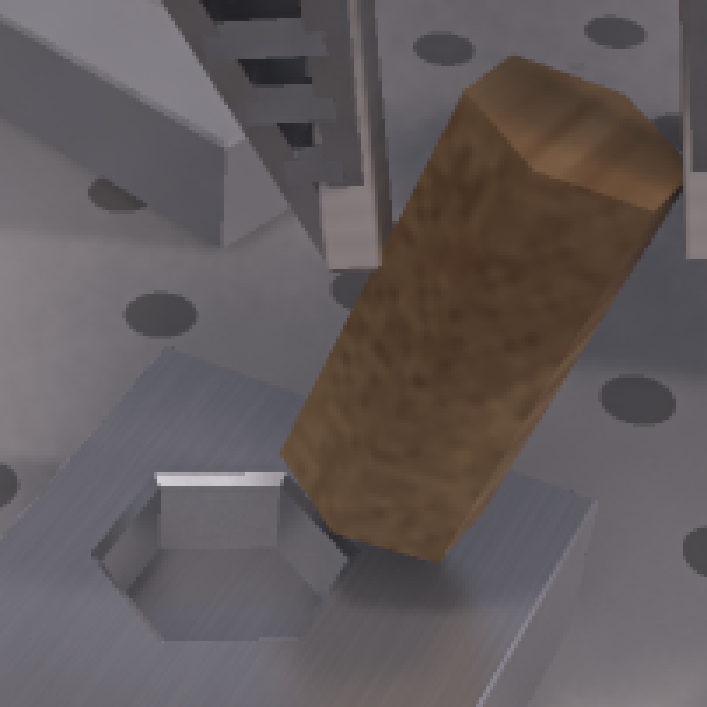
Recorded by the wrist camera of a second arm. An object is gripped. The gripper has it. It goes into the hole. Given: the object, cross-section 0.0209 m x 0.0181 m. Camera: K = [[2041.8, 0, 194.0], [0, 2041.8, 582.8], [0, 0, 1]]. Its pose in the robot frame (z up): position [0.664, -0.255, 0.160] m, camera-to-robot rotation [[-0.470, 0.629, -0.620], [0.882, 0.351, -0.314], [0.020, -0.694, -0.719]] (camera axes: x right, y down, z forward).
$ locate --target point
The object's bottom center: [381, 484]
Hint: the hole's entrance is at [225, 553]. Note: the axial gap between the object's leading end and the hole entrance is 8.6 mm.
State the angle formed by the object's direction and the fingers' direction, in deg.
31 degrees
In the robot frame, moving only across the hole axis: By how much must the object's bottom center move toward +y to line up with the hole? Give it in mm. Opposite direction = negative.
-12.4
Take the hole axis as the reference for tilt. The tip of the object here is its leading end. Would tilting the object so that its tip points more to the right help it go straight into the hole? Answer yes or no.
yes
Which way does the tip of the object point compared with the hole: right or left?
Left
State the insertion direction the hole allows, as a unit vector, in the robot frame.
[0.00, 0.00, -1.00]
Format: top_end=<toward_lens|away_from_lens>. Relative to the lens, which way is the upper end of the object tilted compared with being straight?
top_end=away_from_lens
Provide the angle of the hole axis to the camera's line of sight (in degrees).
45 degrees
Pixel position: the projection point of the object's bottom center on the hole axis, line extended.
[228, 489]
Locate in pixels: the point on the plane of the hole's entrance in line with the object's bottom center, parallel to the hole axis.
[374, 548]
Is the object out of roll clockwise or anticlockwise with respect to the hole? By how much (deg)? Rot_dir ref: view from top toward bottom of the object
clockwise, 4 degrees
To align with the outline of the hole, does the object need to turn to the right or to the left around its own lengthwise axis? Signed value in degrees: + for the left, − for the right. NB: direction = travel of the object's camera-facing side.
-4
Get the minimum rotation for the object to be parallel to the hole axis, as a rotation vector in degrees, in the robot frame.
[16, 11, 0]
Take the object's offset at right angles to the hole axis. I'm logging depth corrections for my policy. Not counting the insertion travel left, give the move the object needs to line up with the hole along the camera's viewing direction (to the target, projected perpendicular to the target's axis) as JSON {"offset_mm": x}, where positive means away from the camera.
{"offset_mm": -2.4}
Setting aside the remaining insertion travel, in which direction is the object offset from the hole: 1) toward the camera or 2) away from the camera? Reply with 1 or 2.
2
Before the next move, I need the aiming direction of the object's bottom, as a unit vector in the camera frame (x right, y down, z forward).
[-0.34, 0.68, 0.65]
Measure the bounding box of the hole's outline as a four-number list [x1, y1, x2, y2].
[108, 479, 342, 633]
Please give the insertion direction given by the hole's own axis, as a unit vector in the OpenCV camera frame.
[-0.02, 0.69, 0.72]
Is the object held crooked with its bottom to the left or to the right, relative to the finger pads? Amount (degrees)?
left, 30 degrees
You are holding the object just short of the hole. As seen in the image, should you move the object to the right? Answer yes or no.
No
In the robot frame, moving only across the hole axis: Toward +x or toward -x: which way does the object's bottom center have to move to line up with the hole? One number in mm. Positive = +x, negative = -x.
+7.8
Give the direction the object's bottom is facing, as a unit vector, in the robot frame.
[0.18, -0.27, -0.95]
